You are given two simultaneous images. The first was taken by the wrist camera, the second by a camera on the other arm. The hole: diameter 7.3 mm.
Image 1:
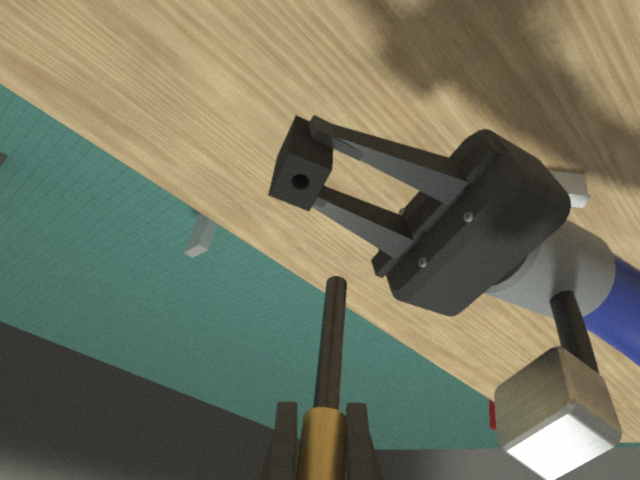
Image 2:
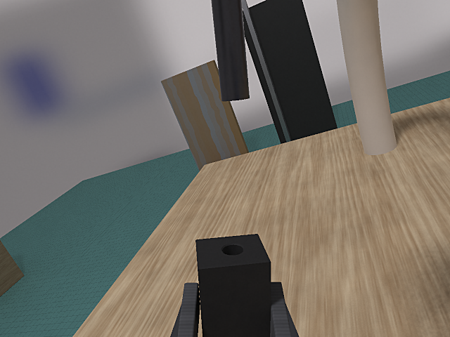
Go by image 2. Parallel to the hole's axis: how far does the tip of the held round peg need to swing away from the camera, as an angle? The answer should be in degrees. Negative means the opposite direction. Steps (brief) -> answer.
Tip at (235, 99)
20 mm back along its center line: (227, 13)
If it were straight, that would be at (232, 12)
The difference has a component of 0.2 px away from the camera
At about 0.68 px/mm, that's 0.2 / 0.68 = 0.3 mm
Its rear end leans asin(0.3 / 20) = 1° that way, so its tip points towards the camera
Answer: +1

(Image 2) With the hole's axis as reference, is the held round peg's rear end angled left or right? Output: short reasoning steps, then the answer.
Tip at (235, 99)
20 mm back along its center line: (227, 13)
If it were straight, that would be at (232, 12)
The difference has a component of 5.3 px left
At about 4.27 px/mm, that's 5.3 / 4.27 = 1.2 mm
Its rear end leans asin(1.2 / 20) = 3° that way, so its tip points right
Answer: Left

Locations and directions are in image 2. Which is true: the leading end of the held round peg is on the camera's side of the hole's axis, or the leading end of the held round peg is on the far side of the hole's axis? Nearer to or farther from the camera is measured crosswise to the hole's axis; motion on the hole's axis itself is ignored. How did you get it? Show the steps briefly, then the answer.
Image 2: tip at (235, 99), hole at (232, 249)
Image 1: tip at (336, 283), hole at (300, 182)
Let g be the gap along the axis, d the offset away from image 2's camera, and s the offset to the right in image 2
s ≈ 2.3 mm
In image 2 it looks 36.4 mm out along the axis: 0.87 g + 0.5 d - 0.01 s = 36.4
In image 1 it looks 16.7 mm across the axis (right is positive): -0.91 d + 0.41 s = 16.7
Solving: g = 51.8 mm, d = -17.3 mm
Answer: Camera's side
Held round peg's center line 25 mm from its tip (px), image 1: (331, 344)
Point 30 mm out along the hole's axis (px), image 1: (294, 225)
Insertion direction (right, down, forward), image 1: [0.04, -0.62, 0.78]
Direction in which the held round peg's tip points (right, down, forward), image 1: [0.09, -0.66, 0.75]
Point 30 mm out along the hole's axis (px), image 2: (229, 165)
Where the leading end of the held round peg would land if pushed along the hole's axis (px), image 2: (241, 278)
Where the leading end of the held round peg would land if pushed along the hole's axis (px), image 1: (338, 197)
